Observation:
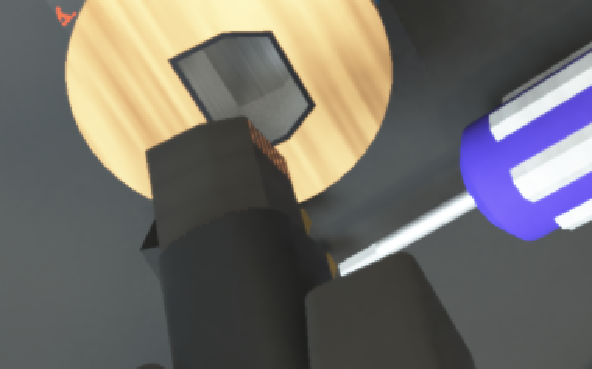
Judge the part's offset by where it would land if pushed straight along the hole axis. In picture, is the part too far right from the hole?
No

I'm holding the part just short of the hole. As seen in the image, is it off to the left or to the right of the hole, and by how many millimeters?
To the left, 3.4 mm

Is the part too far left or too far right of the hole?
left

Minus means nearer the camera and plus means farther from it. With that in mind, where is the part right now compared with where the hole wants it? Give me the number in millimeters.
+1.1 mm

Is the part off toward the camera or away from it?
away

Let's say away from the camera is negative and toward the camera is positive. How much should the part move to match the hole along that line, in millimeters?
+1.1 mm

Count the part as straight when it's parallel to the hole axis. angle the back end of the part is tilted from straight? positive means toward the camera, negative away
-22°

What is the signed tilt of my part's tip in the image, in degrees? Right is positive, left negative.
-13°
